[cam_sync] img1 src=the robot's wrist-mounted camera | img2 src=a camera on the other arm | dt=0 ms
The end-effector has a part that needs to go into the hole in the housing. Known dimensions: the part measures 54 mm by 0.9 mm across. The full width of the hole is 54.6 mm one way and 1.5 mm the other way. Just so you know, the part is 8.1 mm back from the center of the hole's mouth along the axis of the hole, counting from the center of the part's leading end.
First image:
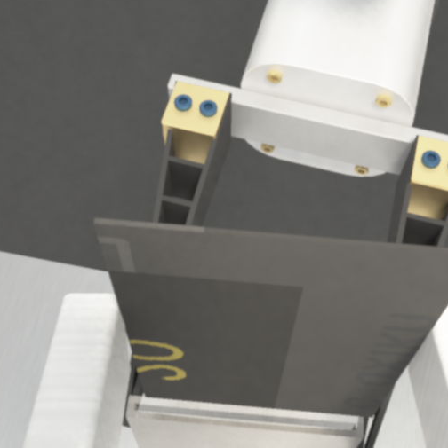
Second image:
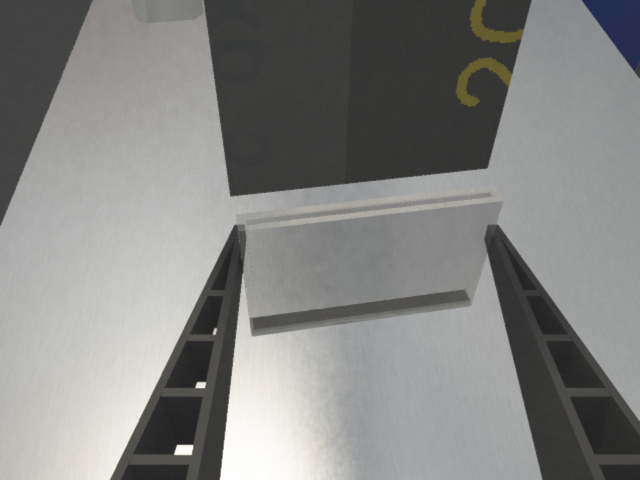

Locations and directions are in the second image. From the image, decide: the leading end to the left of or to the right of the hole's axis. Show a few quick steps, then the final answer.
Leading end at (362,181), hole at (372,207)
Gap along the axis ≈ 8.1 mm
Pushed straight in, it lands at (359,210)
Its miss has a component of 12.1 px to the left
Scale that way ≈ 4.64 px/mm
Offset = 12.1 / 4.64 = 2.6 mm
=> left

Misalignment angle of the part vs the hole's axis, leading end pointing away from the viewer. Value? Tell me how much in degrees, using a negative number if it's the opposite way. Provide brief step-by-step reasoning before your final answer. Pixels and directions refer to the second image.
If it were straight, the part would be seen about 51° from end-on
It's seen about 51° from end-on
Its rear end leans 51 - 51 = 0°
=> 0

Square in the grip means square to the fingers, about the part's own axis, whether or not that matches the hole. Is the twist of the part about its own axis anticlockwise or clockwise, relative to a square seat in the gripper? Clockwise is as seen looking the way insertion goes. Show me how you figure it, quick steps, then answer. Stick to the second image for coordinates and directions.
Across its leading end, its midline runs from (237,195) to (480,168)
Square in the fingers, that would run from (238,201) to (476,162)
So it's rolled about 5° clockwise
=> clockwise

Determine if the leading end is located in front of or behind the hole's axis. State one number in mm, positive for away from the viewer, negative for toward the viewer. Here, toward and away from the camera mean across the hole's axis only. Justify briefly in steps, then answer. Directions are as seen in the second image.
The second image: leading end at (362,181), hole at (372,207)
The first image: leading end at (258,405), hole at (245,416)
Let g be the gap along the axis, d the offset away from the second image's camera, and s the offset to the right in the second image
s ≈ -2.6 mm
In the second image it looks 5.1 mm out along the axis: 0.75 g + 0.67 d + 0.01 s = 5.1
In the first image it looks 2.8 mm out along the axis: 0.26 g - 0.94 d + 0.24 s = 2.8
Solving: g = 8.1 mm, d = -1.4 mm
=> -1.4
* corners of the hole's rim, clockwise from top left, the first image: (139,403), (352,423), (352,429), (138,410)
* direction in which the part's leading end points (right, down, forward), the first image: [-0.02, 0.53, 0.84]
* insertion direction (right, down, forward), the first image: [-0.02, 0.54, 0.84]
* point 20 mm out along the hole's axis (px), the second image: (379,130)
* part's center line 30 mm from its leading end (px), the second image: (372,43)
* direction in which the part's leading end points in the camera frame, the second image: [-0.01, 0.71, 0.71]
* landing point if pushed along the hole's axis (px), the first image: (256,415)
